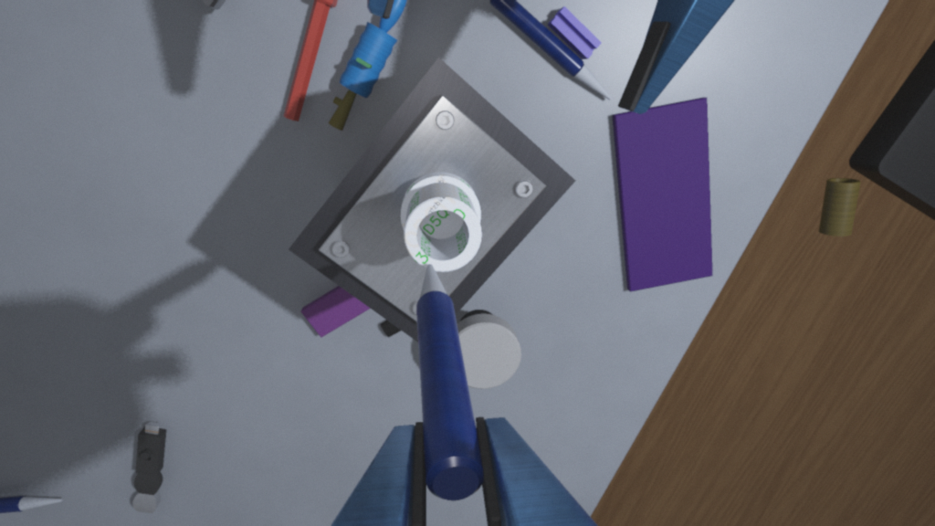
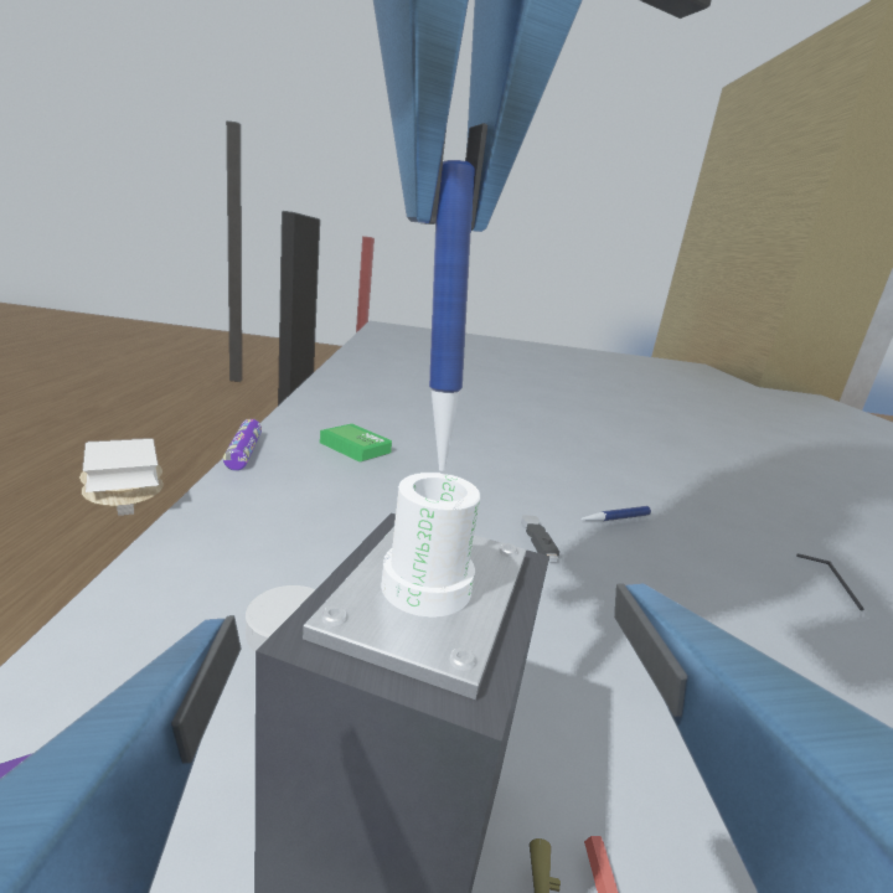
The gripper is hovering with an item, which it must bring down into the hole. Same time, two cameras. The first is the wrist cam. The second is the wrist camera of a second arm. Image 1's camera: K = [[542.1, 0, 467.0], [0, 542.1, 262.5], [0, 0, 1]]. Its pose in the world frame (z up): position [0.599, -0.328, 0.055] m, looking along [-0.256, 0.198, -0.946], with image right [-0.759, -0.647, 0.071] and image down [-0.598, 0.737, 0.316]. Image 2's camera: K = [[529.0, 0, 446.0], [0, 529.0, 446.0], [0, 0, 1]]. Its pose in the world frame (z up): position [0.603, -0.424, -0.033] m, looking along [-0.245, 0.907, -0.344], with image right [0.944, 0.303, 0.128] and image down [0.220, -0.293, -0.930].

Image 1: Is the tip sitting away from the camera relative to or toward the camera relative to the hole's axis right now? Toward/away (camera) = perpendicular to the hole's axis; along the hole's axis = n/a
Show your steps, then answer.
Image 1: tip at (429, 266), hole at (442, 235)
Image 2: tip at (442, 470), hole at (440, 489)
Let g be the gap along the axis, d the offset away from image 1's camera, and s the offset to the right in image 1
s ≈ -4.2 mm
In image 1 it looks 8.3 mm out along the axis: 0.27 g + 0.96 d + 0.05 s = 8.3
In image 2 it looks 5.4 mm out along the axis: 0.91 g + 0.37 d - 0.19 s = 5.4
Solving: g = 1.6 mm, d = 8.4 mm
Answer: away
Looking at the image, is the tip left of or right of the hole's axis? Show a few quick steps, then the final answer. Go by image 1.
Tip at (429, 266), hole at (442, 235)
Gap along the axis ≈ 1.6 mm
Pushed straight in, it lands at (429, 264)
Its miss has a component of 14.6 px left
Scale that way ≈ 3.5 px/mm
Offset = 14.6 / 3.5 = 4.2 mm
Answer: left
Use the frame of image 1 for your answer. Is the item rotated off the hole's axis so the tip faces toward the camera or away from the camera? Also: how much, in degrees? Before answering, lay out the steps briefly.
Tip at (429, 266)
50 mm back along its center line: (442, 370)
If it were straight, that would be at (431, 347)
The difference has a component of 24.6 px away from the camera
At about 4.45 px/mm, that's 24.6 / 4.45 = 5.5 mm
Its rear end leans asin(5.5 / 50) = 6° that way, so its tip points toward the camera
Answer: 6° toward
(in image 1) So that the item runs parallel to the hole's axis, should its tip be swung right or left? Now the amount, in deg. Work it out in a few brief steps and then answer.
Tip at (429, 266)
50 mm back along its center line: (442, 370)
If it were straight, that would be at (431, 347)
The difference has a component of 9.8 px right
At about 5.0 px/mm, that's 9.8 / 5.0 = 2.0 mm
Its rear end leans asin(2.0 / 50) = 2° that way, so its tip points left
Answer: 2° right
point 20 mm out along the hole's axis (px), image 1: (445, 257)
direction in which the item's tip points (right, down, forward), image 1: [-0.11, -0.42, 0.90]
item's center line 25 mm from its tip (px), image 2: (446, 383)
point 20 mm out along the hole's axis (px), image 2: (449, 418)
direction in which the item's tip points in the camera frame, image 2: [-0.05, 0.96, 0.27]
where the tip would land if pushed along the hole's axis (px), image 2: (441, 475)
